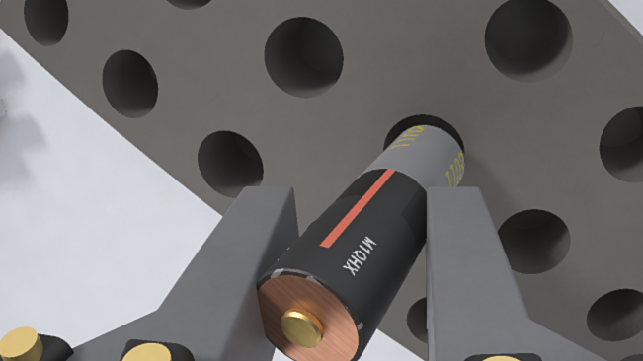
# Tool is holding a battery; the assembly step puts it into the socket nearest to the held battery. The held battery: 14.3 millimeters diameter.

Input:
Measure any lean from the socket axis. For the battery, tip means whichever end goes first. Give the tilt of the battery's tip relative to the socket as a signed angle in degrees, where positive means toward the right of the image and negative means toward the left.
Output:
+10°
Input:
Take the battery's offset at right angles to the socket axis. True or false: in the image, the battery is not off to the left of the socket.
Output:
True
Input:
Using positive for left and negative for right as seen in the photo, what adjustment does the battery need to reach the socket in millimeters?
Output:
+1.1 mm
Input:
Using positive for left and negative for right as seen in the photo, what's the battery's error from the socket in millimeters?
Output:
-1.1 mm
